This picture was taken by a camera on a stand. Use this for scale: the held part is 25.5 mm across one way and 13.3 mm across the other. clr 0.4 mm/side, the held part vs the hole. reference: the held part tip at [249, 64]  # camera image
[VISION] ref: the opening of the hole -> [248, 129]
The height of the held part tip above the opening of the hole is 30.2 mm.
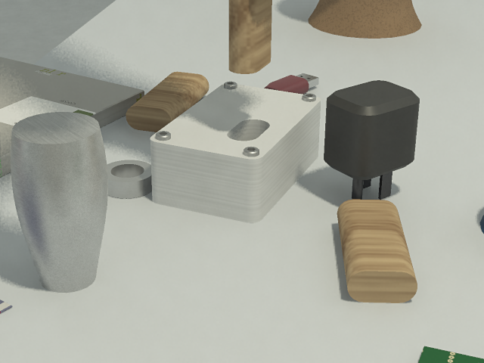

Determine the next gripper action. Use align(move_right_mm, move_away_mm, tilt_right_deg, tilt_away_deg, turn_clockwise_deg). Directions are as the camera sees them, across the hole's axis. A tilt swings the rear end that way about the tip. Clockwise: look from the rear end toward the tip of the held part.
align(-0.1, 0.4, 0, 0, 0)
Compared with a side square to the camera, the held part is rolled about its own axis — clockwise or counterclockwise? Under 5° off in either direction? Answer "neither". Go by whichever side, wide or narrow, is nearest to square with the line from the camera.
Clockwise
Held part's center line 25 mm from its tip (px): [250, 7]
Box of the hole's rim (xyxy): [227, 119, 269, 140]
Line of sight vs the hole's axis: 68°
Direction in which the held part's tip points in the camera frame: [-0.01, 0.90, 0.43]
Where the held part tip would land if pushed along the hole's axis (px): [249, 130]
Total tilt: 0°
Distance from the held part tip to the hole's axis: 0.4 mm
